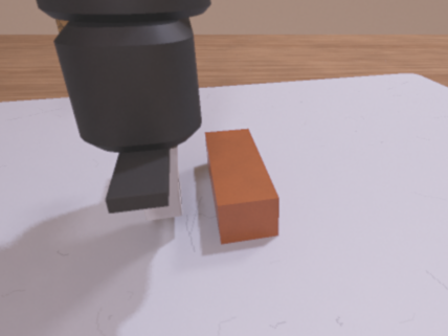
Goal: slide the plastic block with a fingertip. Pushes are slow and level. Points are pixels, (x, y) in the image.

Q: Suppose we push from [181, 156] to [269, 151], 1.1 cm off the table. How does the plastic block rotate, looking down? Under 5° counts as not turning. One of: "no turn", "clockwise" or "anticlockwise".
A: clockwise
